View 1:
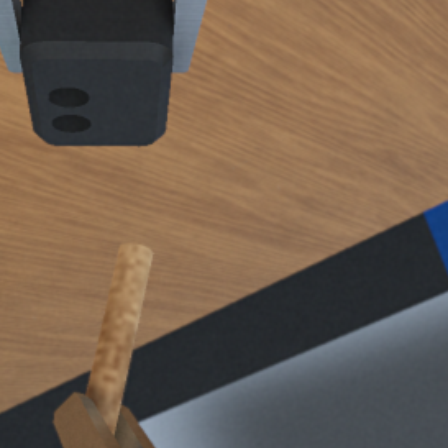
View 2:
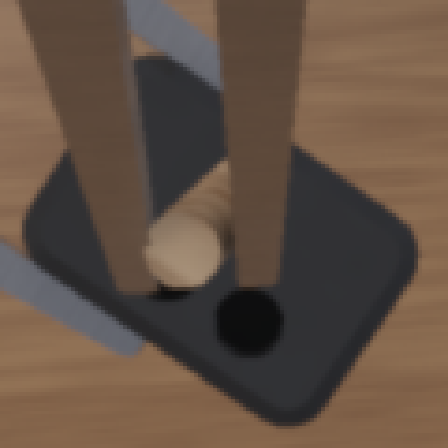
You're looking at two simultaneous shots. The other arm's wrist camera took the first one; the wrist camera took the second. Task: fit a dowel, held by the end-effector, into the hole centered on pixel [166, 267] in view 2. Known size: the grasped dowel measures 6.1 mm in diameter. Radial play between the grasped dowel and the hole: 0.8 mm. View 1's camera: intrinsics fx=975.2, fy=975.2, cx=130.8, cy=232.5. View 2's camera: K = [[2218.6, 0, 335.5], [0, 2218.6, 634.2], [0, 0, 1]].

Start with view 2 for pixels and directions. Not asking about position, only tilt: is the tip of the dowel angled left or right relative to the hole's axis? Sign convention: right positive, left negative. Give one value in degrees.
8
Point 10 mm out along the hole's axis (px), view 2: (162, 269)

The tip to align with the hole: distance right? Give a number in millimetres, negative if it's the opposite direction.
-9.4
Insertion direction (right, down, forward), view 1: [0.00, -0.94, 0.35]
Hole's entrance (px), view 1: (68, 97)
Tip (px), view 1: (136, 250)
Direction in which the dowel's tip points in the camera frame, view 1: [0.20, -0.91, 0.36]

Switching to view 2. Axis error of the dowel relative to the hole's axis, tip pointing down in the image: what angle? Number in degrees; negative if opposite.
-9

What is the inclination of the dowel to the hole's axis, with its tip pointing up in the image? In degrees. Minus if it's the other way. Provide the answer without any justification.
9
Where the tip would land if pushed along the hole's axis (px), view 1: (136, 104)
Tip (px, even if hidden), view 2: (249, 181)

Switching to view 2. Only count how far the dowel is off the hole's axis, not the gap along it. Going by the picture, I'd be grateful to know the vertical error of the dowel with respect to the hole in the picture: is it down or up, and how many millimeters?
Up, 8.9 mm

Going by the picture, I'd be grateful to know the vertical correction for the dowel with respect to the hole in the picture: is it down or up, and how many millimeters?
Down, 8.9 mm
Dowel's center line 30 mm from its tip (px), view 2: (198, 233)
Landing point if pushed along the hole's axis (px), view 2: (251, 184)
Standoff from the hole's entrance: 29.1 mm
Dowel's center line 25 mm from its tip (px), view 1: (106, 385)
